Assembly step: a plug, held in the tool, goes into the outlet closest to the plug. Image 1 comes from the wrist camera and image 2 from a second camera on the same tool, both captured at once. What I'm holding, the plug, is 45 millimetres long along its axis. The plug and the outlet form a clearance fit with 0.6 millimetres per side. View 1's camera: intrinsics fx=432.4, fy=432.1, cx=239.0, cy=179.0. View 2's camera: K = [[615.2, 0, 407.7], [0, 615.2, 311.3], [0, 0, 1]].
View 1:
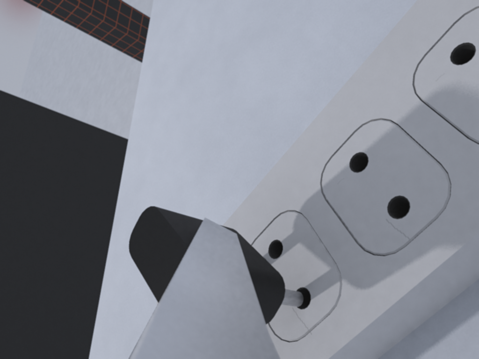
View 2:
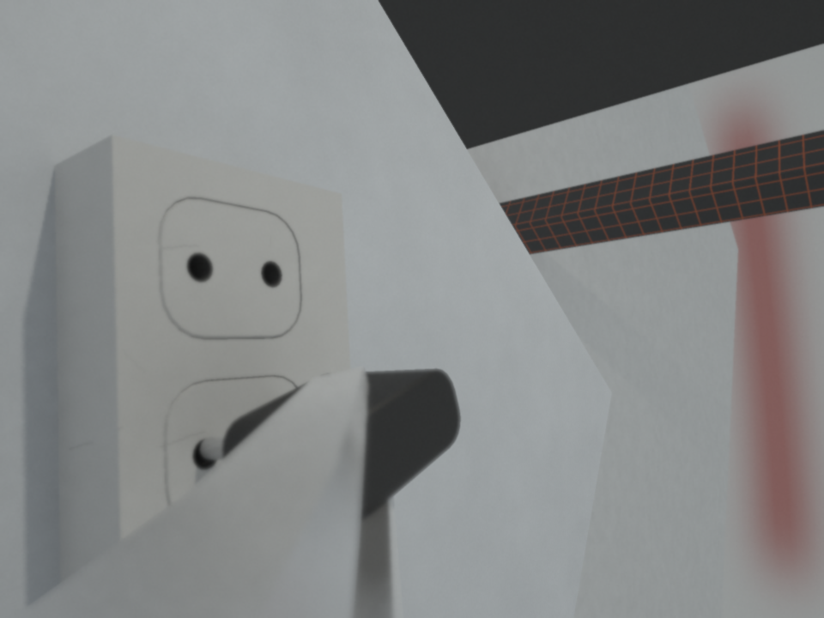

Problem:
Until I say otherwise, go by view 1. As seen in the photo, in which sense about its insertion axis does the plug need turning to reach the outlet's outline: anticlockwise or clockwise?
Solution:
clockwise
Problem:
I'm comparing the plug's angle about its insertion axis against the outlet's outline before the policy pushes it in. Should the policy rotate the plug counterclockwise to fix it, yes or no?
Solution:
No.
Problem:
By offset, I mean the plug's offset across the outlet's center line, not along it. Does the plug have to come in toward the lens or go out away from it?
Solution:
in
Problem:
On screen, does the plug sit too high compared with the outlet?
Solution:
No
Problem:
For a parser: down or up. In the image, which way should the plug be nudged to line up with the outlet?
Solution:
up
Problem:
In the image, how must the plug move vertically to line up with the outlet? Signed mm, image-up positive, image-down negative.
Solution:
+2.9 mm
